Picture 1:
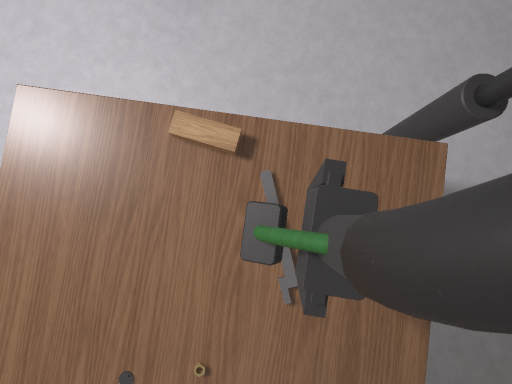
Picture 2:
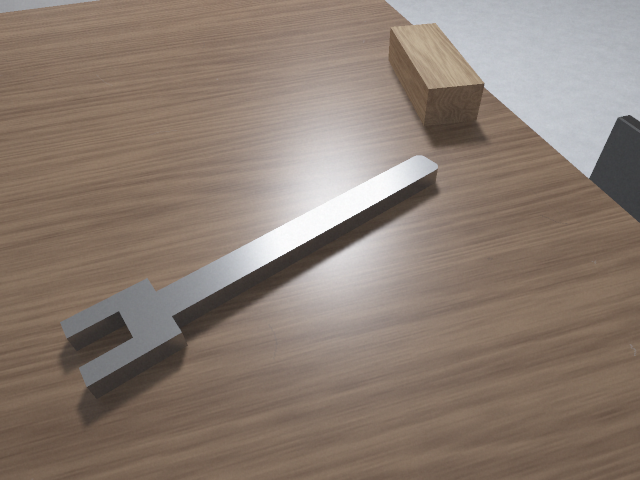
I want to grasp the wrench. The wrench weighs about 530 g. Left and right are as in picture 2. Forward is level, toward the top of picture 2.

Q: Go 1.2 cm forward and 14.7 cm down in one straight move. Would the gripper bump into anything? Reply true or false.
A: false
